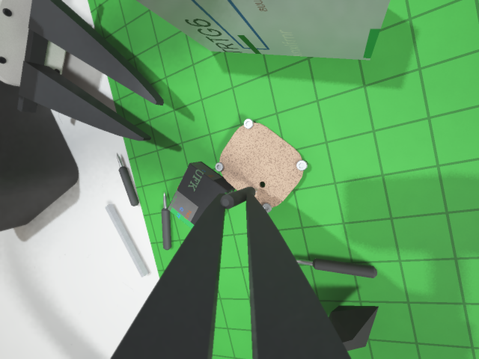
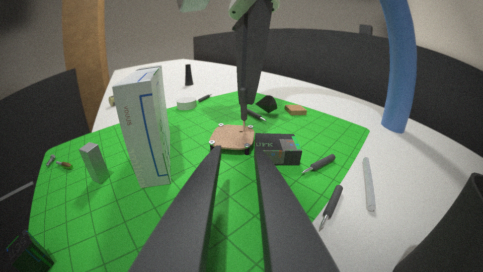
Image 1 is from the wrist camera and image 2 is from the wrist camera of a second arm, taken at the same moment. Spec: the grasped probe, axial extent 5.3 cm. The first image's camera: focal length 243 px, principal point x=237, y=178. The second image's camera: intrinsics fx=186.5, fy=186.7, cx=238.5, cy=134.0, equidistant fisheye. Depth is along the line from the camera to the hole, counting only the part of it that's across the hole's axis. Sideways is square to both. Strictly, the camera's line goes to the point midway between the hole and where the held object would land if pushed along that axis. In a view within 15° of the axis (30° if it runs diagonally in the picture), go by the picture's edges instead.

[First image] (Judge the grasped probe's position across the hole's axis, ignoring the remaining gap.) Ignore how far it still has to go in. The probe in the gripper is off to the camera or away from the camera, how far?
Away from the camera, 4 mm.
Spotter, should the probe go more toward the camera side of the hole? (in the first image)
Yes
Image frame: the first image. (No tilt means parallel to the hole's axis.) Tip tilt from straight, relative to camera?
2° away from the camera.
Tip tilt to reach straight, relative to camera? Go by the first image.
2° toward the camera.
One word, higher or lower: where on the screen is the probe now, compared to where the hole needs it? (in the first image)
lower
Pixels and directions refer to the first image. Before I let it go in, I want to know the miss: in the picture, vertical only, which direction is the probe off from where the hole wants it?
Down
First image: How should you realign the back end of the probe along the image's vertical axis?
Tilt it down
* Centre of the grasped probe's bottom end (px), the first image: x=257, y=189
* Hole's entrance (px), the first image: x=262, y=184
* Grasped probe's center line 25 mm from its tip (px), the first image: x=245, y=194
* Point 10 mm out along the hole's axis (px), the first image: x=257, y=187
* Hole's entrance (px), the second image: x=241, y=131
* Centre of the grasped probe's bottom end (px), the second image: x=244, y=130
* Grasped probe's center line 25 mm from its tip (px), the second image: x=243, y=111
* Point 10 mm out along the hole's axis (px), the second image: x=241, y=124
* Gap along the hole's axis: 2 mm
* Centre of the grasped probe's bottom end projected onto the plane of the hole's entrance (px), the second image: x=244, y=132
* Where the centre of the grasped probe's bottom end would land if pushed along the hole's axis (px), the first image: x=258, y=188
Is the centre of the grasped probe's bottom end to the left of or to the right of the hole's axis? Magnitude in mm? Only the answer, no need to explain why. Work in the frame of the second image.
Right, 4 mm
